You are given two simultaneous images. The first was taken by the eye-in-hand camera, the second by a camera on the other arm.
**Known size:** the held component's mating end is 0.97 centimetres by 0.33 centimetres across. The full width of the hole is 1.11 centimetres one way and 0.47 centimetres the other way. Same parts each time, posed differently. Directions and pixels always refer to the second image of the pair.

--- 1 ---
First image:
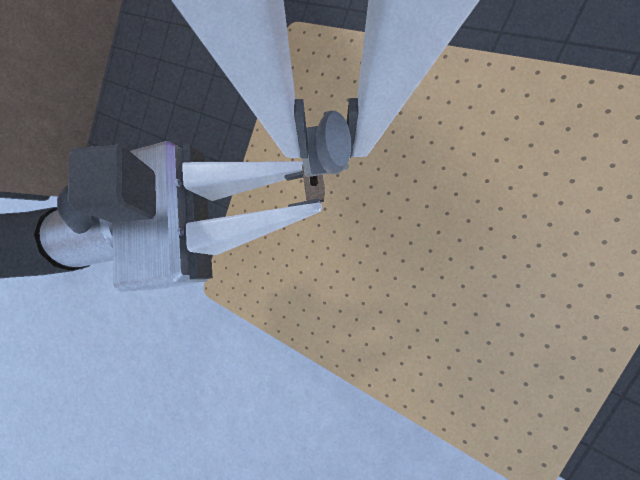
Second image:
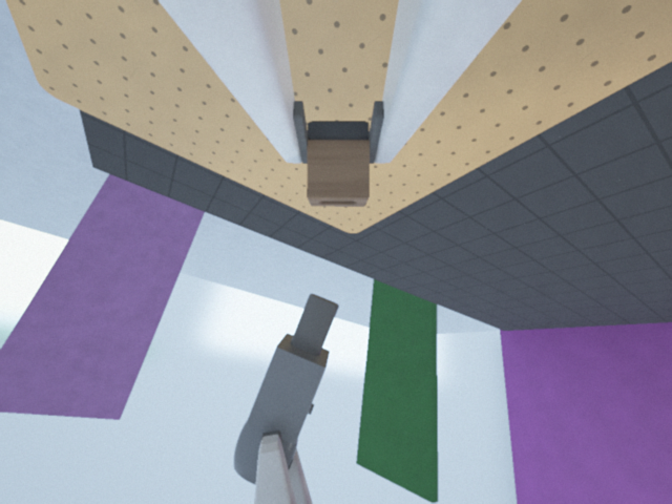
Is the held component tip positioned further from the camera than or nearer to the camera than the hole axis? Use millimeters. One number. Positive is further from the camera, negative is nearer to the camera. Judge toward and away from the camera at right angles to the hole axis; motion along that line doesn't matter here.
-0.4
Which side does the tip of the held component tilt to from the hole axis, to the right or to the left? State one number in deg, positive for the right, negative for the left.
21
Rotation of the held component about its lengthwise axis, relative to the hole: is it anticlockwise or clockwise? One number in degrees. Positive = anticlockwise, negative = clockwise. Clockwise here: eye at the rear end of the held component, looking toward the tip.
2
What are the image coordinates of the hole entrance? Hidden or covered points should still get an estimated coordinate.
x=337, y=202

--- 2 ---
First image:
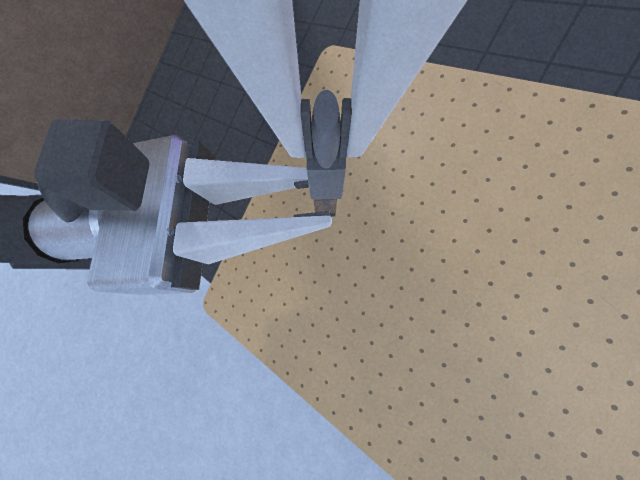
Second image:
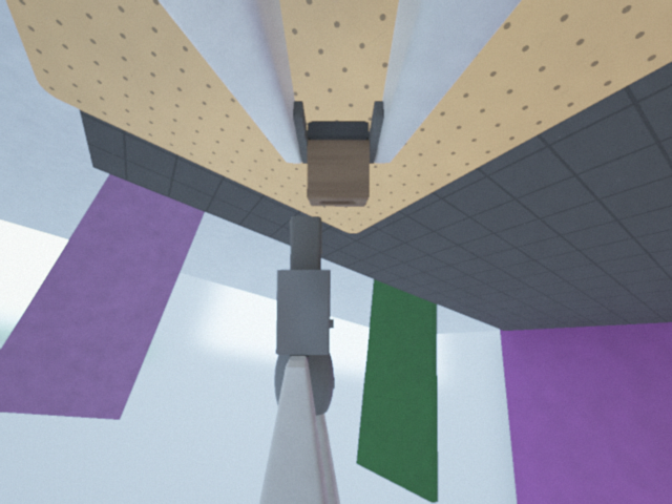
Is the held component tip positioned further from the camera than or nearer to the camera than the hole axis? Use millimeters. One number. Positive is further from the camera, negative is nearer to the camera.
1.0
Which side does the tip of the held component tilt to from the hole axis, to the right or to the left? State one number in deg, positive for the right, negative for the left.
0
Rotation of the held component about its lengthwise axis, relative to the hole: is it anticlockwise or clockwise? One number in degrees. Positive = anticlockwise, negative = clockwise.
-1
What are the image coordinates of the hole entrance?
x=337, y=202

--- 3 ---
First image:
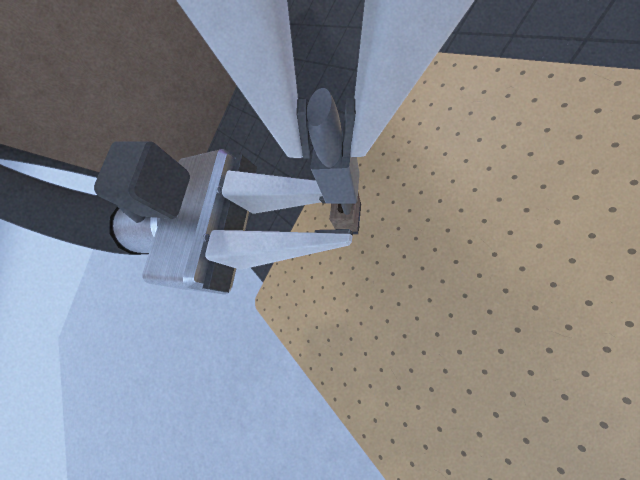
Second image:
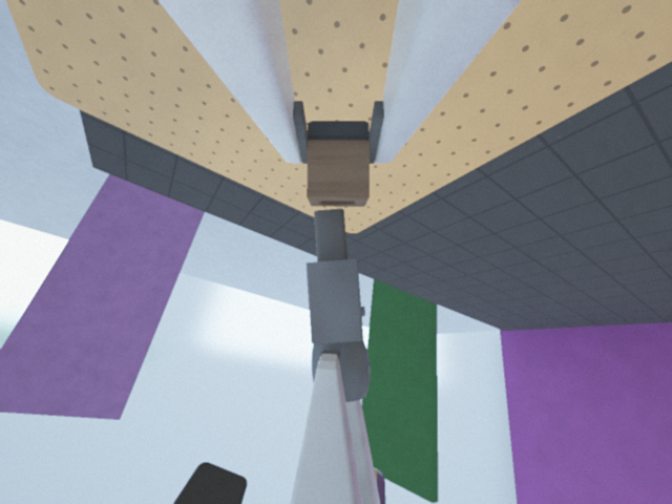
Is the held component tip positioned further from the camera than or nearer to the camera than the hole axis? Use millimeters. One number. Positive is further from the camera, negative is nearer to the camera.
3.1
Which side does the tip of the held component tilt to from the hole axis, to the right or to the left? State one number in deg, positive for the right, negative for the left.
-5
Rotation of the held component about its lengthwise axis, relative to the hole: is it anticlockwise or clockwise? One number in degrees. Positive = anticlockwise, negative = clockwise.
2
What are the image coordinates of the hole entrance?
x=337, y=202
